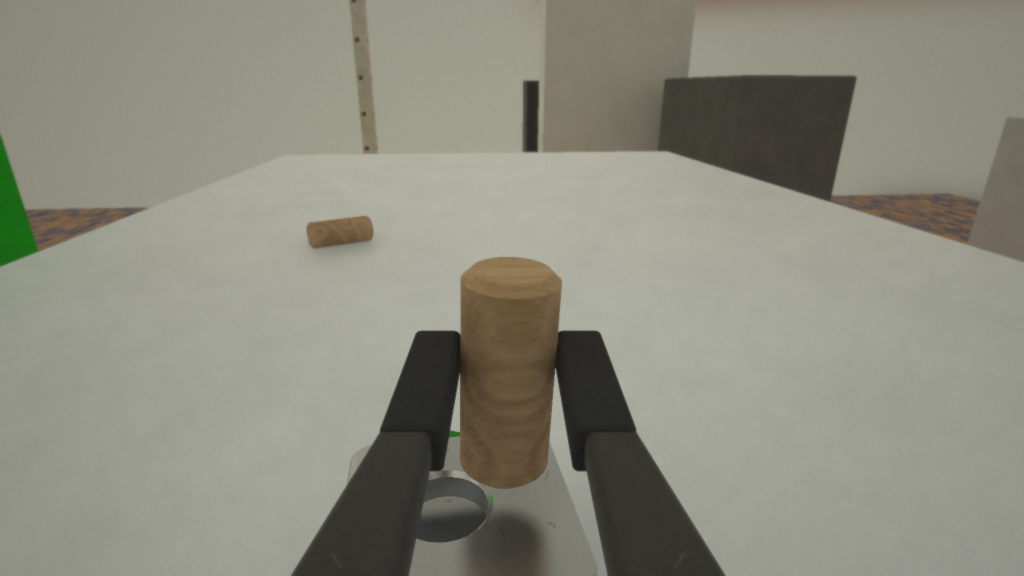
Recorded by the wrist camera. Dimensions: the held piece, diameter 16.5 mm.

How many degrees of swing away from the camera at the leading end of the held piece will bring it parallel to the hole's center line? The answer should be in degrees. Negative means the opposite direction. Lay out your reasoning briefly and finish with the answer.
Leading end at (503, 464)
30 mm back along its center line: (509, 319)
If it were straight, that would be at (502, 318)
The difference has a component of 1.3 px nearer to the camera
At about 2.45 px/mm, that's 1.3 / 2.45 = 0.5 mm
Its upper end leans asin(0.5 / 30) = 1° that way, so its leading end points further from the camera
Answer: -1
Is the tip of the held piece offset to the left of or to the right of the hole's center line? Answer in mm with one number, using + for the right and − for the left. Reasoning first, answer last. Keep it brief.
Leading end at (503, 464), hole at (444, 503)
Gap along the axis ≈ 8.6 mm
Pushed straight in, it lands at (503, 500)
Its miss has a component of 59.5 px to the right
Scale that way ≈ 5.18 px/mm
Offset = 59.5 / 5.18 = 11.5 mm
Answer: 11.5
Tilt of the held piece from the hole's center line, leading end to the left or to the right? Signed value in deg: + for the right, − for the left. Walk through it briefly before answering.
Leading end at (503, 464)
30 mm back along its center line: (509, 319)
If it were straight, that would be at (502, 318)
The difference has a component of 6.5 px to the right
At about 5.92 px/mm, that's 6.5 / 5.92 = 1.1 mm
Its upper end leans asin(1.1 / 30) = 2° that way, so its leading end points to the left
Answer: -2
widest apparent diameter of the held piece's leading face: 69 px
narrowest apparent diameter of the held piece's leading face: 47 px
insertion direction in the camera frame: [0.00, 0.94, 0.35]
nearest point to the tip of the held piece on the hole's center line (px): (442, 466)
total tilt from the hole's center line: 2 deg
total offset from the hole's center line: 11.5 mm
